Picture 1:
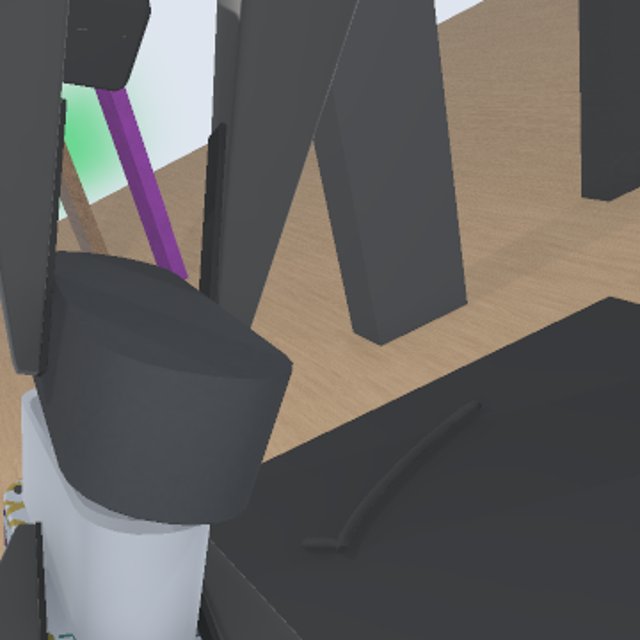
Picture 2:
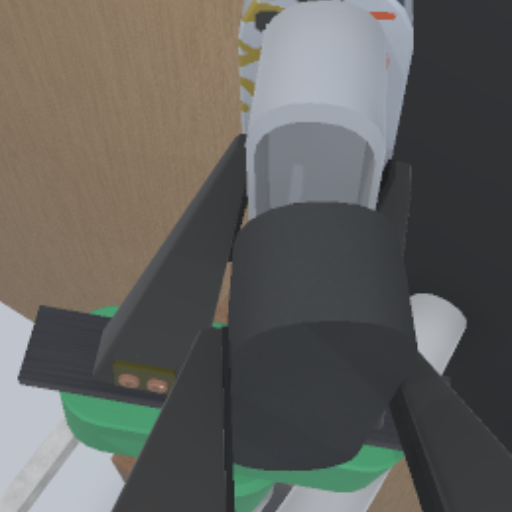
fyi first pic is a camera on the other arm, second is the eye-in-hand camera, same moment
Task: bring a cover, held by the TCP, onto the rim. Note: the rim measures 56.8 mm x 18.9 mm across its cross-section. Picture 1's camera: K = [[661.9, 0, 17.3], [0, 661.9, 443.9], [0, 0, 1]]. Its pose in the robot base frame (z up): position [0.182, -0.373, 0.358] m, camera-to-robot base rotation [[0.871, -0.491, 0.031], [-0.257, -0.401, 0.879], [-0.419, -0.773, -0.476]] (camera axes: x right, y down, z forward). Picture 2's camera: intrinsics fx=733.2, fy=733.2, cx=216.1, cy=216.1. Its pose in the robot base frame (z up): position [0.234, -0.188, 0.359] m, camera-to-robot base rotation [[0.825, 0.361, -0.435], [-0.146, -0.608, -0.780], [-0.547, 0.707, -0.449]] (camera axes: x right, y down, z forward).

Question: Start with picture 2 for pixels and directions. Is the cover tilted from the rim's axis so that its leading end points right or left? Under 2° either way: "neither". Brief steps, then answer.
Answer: Leading end at (298, 310)
10 mm back along its center line: (302, 370)
If it were straight, that would be at (293, 368)
The difference has a component of 9.2 px right
At about 6.65 px/mm, that's 9.2 / 6.65 = 1.4 mm
Its back end leans asin(1.4 / 10) = 8° that way, so its leading end points left
So: left
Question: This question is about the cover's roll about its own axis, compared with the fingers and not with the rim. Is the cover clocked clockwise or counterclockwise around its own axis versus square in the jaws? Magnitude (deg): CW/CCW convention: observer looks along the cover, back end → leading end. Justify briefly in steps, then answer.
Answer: Across its leading end, its midline runs from (228, 309) to (369, 312)
Square in the fingers, that would run from (228, 309) to (369, 312)
So it's rolled about 0°
So: 0°
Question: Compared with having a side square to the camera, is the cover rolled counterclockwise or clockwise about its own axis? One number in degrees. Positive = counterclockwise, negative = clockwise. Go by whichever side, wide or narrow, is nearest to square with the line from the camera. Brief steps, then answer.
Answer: Across its leading end, its midline runs from (228, 309) to (369, 312)
Square to the camera, that would run from (228, 314) to (370, 307)
So it's rolled about 8° clockwise
So: -8
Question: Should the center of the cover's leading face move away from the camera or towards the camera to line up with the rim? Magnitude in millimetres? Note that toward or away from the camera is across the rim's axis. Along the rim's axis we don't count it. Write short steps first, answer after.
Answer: Picture 2: leading end at (298, 310), rim at (308, 234)
Picture 1: leading end at (115, 410), rim at (100, 441)
Let g be the gap along the axis, d the offset away from picture 2's camera, and s the offset to the right in picture 2
s ≈ -0.5 mm
In picture 2 it looks 12.3 mm out along the axis: 0.81 g + 0.59 d = 12.3
In picture 1 it looks 4.6 mm out along the axis: 0.91 g - 0.39 d + 0.12 s = 4.6
Solving: g = 8.8 mm, d = 8.7 mm
So: towards, 8.7 mm
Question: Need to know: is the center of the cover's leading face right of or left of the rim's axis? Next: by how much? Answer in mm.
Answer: left, 0.5 mm
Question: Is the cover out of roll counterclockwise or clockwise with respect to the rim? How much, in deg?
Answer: clockwise, 5°
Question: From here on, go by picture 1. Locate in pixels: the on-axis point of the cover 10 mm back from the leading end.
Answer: (129, 344)
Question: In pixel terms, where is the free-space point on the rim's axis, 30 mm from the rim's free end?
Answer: (108, 251)
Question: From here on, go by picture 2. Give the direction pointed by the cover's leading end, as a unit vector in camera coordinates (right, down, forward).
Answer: [0.01, -0.82, 0.57]
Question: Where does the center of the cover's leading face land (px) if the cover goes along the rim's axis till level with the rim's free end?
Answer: (303, 264)
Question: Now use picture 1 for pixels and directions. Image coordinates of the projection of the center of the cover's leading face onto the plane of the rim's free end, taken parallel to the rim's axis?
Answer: (112, 464)
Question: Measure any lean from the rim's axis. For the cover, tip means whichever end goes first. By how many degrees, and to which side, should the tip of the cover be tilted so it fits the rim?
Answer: 8° to the right
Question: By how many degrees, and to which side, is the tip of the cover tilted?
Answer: 8° to the left
